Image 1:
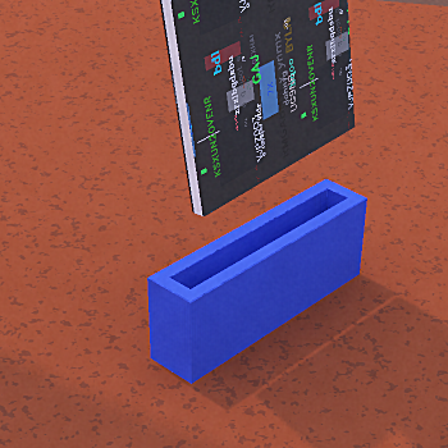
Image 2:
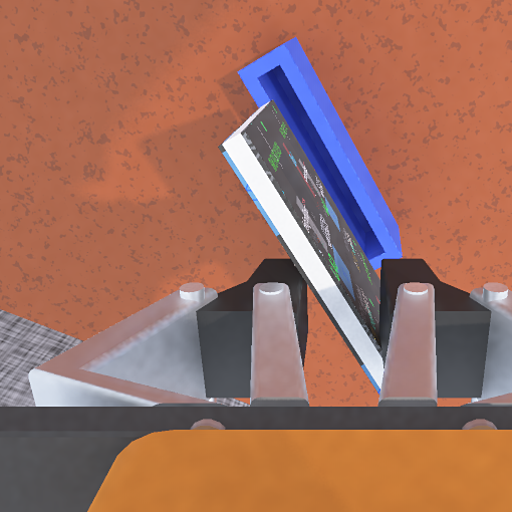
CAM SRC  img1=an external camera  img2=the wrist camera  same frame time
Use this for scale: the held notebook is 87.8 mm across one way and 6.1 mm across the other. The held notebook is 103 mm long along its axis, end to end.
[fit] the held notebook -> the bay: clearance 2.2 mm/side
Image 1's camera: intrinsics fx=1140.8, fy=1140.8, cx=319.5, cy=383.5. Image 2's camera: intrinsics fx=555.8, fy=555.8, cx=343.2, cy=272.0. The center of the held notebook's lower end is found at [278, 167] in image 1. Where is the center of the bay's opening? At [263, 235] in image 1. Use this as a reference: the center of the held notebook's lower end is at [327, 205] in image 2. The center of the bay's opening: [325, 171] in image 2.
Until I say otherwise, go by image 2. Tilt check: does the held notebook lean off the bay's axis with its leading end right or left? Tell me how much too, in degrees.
5° left

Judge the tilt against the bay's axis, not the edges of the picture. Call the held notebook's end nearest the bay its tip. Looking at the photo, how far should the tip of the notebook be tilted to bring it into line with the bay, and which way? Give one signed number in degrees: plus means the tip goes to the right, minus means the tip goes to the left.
5°
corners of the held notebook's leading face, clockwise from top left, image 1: [192, 212], [343, 124], [354, 127], [204, 216]
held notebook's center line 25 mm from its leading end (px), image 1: [271, 105]

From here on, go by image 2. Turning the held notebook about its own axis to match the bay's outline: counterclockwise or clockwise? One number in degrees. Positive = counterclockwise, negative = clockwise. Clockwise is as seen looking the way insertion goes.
-1

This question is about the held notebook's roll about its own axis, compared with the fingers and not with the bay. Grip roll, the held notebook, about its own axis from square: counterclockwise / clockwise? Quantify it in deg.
30° counterclockwise
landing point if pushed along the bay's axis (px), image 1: [275, 229]
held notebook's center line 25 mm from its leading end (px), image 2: [329, 222]

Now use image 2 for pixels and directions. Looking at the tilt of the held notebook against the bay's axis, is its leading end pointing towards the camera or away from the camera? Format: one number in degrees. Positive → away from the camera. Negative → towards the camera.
7

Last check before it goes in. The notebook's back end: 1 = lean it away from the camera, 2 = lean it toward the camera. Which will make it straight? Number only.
1
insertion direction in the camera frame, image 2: [0.04, -0.44, 0.90]
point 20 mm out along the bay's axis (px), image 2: [321, 185]
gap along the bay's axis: 28 mm

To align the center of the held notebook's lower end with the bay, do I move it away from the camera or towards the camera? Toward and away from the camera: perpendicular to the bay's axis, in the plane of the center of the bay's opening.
towards
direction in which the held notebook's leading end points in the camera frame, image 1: [0.07, 0.80, 0.59]
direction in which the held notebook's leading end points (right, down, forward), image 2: [-0.07, -0.35, 0.93]
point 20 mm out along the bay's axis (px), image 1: [265, 190]
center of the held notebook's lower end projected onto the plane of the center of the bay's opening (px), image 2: [331, 184]

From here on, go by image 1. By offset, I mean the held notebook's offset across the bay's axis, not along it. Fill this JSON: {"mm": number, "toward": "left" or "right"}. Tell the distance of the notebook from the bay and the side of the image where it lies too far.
{"mm": 4, "toward": "right"}

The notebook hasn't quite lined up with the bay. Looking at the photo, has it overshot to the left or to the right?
It has overshot to the right.

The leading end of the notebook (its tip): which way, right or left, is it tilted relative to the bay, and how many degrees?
Right, 8°
